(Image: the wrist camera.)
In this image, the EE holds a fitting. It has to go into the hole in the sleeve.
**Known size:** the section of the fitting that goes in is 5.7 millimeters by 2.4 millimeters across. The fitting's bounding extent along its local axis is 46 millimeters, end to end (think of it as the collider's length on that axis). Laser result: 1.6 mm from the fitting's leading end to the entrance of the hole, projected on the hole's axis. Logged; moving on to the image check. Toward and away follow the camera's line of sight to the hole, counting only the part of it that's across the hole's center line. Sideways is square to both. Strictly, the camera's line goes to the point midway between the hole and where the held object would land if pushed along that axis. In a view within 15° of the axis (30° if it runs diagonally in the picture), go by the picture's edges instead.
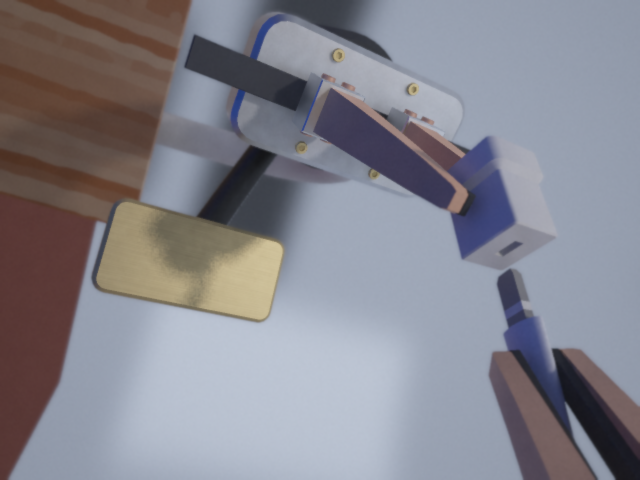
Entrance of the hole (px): (508, 249)
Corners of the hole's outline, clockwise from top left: (494, 254), (515, 240), (523, 243), (502, 256)
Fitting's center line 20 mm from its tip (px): (531, 358)
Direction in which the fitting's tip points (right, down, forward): [-0.05, -0.83, 0.56]
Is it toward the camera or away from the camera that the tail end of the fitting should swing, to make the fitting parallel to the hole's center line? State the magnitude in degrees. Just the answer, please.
Away, 1 deg
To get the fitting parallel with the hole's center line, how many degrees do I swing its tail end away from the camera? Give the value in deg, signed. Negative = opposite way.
1
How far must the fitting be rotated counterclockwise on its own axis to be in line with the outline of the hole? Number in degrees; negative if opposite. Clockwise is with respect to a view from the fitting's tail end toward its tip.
-8
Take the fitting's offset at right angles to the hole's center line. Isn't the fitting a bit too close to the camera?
No
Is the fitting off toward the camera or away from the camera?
away from the camera
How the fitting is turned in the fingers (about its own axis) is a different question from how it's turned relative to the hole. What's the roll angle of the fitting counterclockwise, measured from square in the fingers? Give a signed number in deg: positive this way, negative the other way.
-21
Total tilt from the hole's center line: 1 deg
